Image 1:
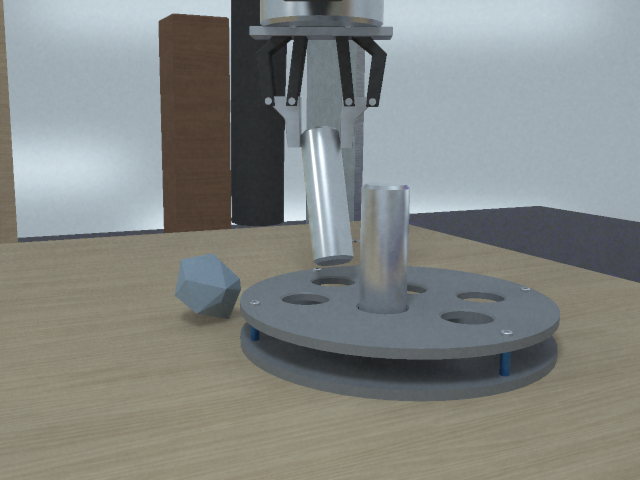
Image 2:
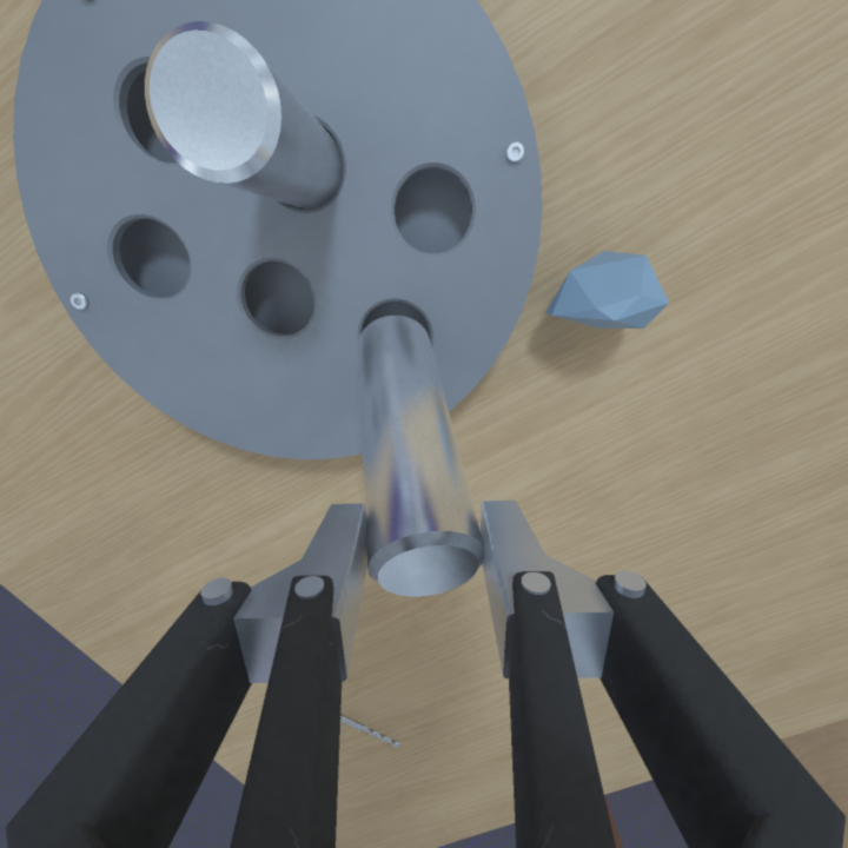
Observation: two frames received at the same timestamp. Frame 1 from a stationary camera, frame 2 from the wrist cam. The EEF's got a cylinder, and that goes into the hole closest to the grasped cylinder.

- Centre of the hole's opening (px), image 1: [333, 281]
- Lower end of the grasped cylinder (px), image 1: [333, 262]
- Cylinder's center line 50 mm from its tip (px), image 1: [325, 186]
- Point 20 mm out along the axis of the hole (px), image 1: [333, 250]
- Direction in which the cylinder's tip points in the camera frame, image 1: [0.10, 0.97, -0.22]
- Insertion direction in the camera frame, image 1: [-0.01, 0.99, 0.16]
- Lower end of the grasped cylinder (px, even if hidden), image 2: [393, 344]
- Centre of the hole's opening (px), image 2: [395, 338]
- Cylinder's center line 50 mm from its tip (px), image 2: [409, 445]
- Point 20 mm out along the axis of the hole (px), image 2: [391, 349]
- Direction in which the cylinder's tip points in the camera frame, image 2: [-0.14, -0.69, 0.71]
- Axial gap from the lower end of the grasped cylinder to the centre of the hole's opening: 12.1 mm
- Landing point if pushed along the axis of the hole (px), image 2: [395, 338]
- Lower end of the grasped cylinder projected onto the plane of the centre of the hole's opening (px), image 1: [333, 281]

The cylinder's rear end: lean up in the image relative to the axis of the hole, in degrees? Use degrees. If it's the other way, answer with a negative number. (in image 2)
-21

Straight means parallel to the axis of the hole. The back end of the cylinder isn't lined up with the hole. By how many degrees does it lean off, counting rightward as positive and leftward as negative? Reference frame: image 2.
+8°

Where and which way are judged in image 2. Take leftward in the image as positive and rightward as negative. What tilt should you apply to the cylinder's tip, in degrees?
-8°
